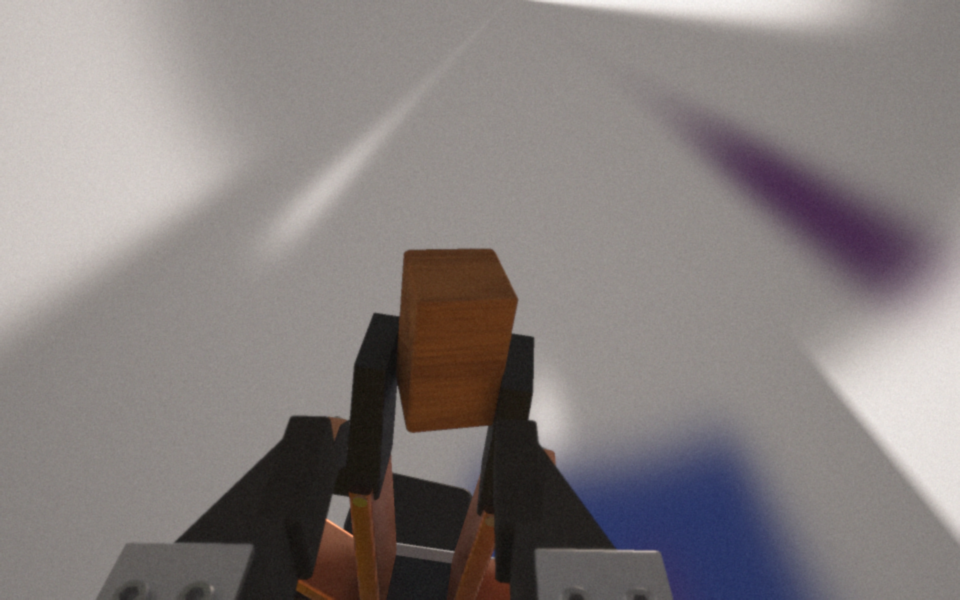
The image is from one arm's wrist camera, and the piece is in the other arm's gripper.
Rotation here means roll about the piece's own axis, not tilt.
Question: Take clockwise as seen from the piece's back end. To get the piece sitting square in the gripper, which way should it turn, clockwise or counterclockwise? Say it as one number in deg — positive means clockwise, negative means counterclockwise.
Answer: -18
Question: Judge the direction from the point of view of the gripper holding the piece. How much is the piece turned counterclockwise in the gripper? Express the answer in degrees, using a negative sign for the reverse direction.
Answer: -18
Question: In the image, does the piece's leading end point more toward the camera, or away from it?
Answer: toward
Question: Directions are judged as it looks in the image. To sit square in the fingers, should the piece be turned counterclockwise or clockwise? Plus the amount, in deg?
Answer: clockwise, 18°
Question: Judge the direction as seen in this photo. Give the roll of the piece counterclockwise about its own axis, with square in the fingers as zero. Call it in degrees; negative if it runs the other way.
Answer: 18
